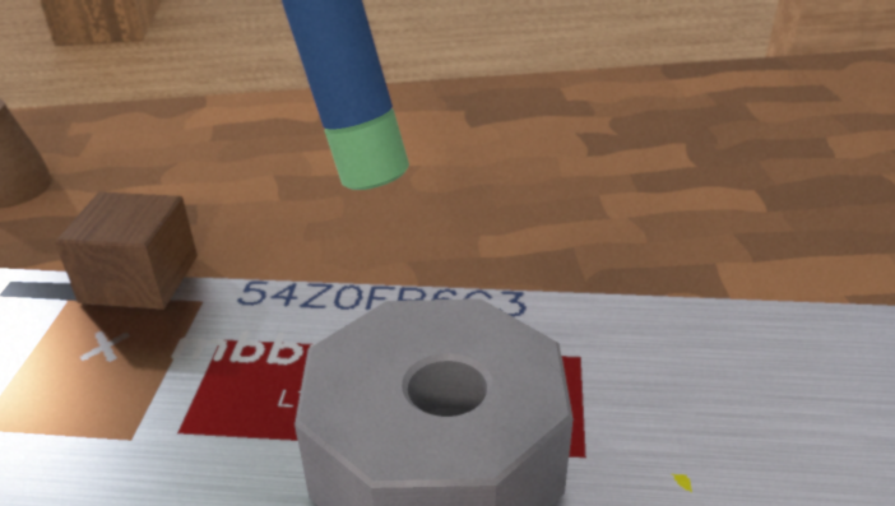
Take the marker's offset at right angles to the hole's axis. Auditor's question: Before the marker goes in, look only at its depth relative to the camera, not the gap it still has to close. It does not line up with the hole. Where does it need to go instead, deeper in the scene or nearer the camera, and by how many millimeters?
Deeper in the scene, 11 mm
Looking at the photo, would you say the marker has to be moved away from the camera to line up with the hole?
Yes
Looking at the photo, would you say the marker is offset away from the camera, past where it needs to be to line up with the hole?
No
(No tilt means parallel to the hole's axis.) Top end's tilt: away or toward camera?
away
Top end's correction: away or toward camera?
toward
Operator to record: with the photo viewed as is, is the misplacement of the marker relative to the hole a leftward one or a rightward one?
Leftward
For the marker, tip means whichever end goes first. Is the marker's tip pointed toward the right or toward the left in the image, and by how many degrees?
Toward the right, 12.6°
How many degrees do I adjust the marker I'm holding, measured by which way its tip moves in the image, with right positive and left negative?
-12.6°
